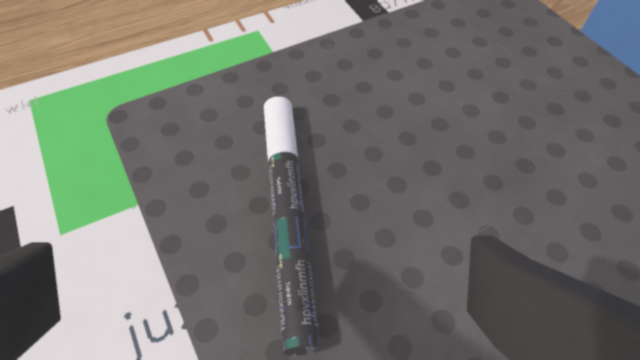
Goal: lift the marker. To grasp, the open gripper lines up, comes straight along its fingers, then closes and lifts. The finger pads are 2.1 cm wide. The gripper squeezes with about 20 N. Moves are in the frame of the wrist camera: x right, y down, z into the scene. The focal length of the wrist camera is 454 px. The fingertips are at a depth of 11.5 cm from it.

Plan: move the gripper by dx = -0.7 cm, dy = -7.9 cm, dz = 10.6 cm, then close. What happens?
The fingers miss it, and close on air.

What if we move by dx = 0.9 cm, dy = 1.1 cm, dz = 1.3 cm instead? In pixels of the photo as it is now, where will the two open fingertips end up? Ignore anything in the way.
(117, 309) and (485, 302)

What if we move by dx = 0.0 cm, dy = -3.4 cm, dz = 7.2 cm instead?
(159, 159) and (411, 156)

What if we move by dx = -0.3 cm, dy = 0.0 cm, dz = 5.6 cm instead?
(136, 248) and (413, 244)
